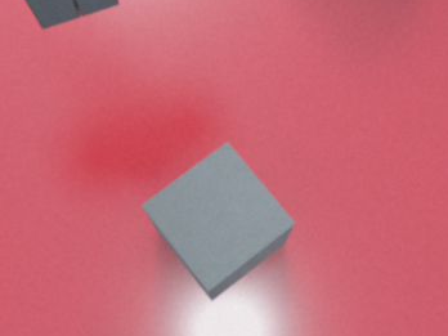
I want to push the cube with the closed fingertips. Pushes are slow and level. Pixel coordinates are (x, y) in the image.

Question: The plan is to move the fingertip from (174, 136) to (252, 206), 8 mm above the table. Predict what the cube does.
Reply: It slides, and turns clockwise by about 35° (seen from above).
